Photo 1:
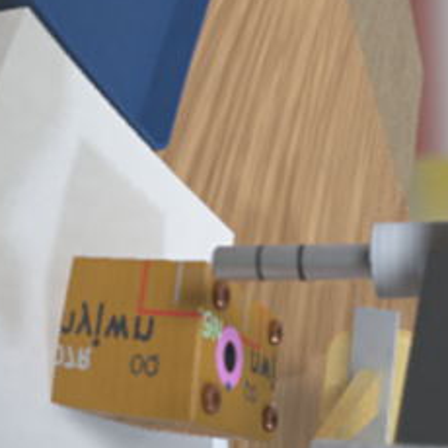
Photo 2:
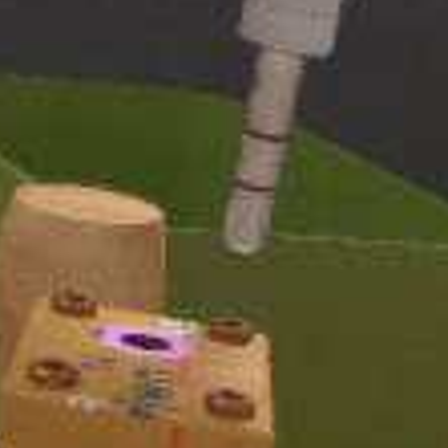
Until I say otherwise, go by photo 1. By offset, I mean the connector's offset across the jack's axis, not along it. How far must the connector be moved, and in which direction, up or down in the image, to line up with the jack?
18.0 mm down
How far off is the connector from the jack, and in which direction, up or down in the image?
18.0 mm up
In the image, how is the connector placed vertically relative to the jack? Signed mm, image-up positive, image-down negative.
+18.0 mm
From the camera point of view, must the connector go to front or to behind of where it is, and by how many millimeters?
To behind, 23.7 mm
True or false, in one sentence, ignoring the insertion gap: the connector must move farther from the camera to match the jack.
True, it must move farther from the camera.
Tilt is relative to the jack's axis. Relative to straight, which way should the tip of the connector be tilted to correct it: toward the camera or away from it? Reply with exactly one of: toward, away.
away
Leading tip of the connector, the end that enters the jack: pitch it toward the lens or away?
Away
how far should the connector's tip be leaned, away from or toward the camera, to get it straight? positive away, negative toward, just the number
+4°
